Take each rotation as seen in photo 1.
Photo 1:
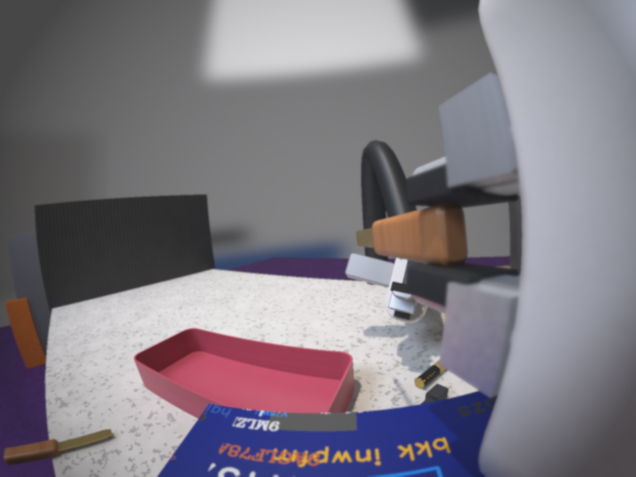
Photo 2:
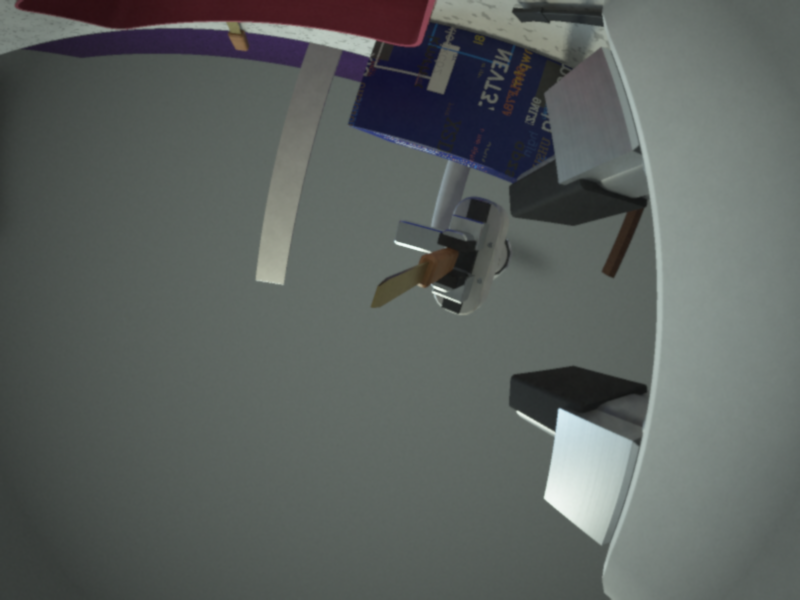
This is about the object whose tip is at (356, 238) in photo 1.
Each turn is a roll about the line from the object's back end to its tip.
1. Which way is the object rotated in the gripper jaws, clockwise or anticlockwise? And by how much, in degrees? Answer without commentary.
6° anticlockwise
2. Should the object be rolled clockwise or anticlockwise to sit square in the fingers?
clockwise
